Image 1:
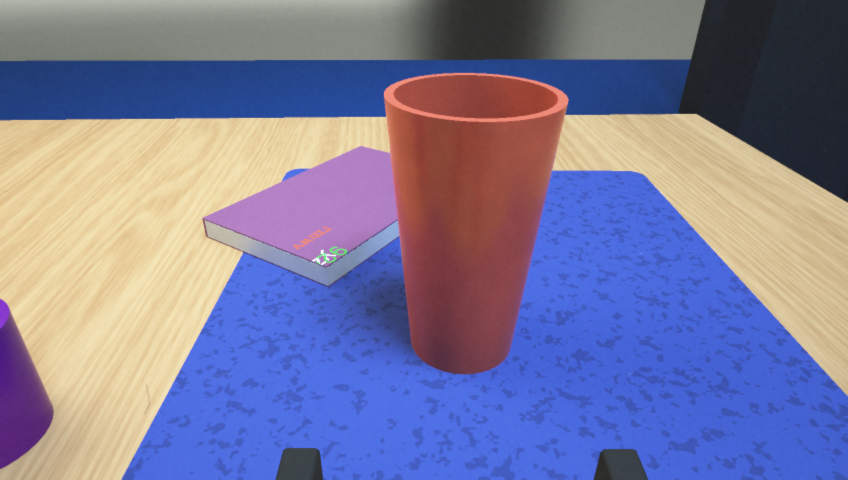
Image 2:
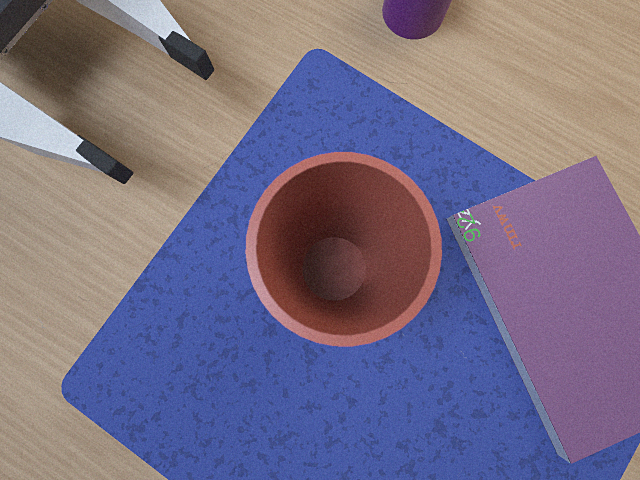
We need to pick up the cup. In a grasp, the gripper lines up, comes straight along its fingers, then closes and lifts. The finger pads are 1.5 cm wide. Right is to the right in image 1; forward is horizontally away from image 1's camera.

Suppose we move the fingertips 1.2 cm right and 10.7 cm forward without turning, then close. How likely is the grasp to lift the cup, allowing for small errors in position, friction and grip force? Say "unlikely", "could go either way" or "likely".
could go either way
